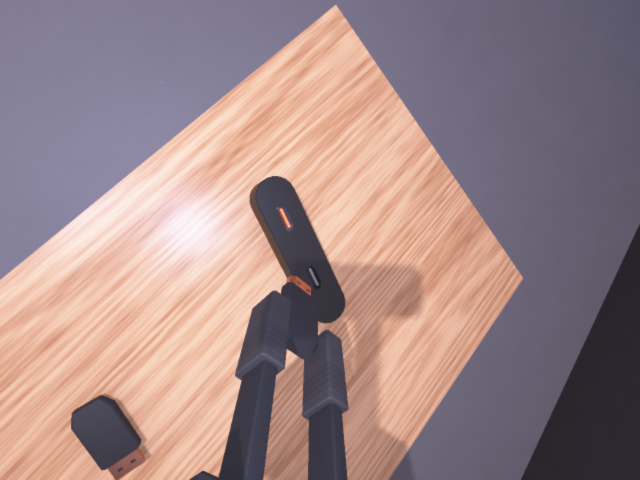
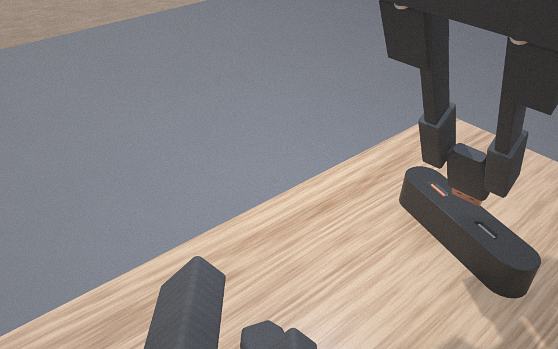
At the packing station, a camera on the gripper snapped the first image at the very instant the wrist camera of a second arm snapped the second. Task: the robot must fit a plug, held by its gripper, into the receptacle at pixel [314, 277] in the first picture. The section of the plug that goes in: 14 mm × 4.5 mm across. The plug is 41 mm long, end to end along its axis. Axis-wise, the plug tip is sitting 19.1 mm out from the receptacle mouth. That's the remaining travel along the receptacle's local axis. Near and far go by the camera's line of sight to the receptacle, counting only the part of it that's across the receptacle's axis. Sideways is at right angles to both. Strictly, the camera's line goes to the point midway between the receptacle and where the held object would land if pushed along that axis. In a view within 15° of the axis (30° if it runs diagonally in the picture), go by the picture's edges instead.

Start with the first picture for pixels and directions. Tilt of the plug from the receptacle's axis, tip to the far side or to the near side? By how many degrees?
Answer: Far side, 8°

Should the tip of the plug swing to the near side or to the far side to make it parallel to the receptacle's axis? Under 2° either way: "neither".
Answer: Near side
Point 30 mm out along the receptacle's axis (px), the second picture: [505, 180]
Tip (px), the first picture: [300, 284]

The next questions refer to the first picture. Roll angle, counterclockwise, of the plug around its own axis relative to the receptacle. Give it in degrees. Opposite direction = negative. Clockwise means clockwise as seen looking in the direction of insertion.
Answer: 24
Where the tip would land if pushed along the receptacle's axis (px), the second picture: [457, 227]
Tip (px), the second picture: [467, 196]

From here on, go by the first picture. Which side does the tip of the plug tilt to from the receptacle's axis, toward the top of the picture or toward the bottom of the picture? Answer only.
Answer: Up

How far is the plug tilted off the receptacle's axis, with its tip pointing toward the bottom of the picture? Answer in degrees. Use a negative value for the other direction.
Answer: -32
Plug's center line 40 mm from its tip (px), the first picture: [296, 346]
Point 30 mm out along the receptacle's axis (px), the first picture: [337, 286]
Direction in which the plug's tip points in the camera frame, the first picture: [-0.02, -0.46, 0.89]
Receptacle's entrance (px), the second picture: [487, 229]
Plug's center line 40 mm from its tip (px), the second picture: [469, 153]
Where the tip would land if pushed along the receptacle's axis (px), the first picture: [289, 278]

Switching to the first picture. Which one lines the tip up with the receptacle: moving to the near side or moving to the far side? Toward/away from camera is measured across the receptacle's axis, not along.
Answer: Far side

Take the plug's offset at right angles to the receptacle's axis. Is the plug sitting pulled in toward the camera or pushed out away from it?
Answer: Pulled in toward the camera, 13 mm.
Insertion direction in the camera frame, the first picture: [-0.39, -0.04, 0.92]

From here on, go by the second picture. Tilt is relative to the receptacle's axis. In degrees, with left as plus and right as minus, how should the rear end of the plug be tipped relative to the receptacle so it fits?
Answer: -6°

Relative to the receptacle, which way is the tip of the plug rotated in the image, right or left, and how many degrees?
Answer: Right, 6 degrees
